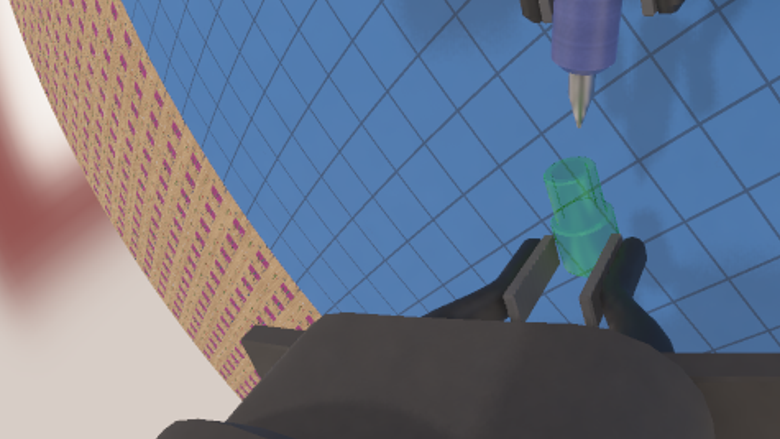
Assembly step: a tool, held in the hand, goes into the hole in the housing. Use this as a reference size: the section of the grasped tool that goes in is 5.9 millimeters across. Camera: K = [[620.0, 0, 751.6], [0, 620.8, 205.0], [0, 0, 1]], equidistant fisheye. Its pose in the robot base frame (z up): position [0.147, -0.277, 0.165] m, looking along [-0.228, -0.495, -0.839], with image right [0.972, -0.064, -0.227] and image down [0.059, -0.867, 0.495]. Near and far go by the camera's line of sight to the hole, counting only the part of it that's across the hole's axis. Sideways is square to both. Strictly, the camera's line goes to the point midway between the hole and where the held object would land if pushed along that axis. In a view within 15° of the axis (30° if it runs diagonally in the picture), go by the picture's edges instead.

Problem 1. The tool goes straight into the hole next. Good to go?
No. Swing the tool's back end 14° left and 8° to the far side, pivoting on its leading end. Move the tool 4.5 mm left and 11.5 mm to the near side. Then push it straight in.
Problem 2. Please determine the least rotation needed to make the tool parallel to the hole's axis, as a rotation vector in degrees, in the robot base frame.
[1, -1, 16]
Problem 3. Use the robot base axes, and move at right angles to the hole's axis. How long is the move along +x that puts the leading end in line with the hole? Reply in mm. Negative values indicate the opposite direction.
2.7
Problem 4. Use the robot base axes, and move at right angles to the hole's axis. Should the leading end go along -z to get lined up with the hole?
No
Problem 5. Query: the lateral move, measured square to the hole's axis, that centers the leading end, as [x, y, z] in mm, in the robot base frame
[2.7, -1.0, 12.0]
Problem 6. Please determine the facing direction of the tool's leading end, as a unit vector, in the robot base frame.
[-0.28, -0.96, -0.05]
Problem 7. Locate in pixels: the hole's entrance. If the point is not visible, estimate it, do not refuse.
(568, 169)
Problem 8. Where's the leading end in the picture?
(579, 127)
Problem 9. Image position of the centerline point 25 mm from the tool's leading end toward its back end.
(586, 23)
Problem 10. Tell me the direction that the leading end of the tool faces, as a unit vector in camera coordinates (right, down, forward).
[-0.19, 0.79, 0.58]
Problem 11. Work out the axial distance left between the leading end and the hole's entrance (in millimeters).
3.7 mm
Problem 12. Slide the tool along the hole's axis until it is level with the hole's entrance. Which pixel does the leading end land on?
(582, 141)
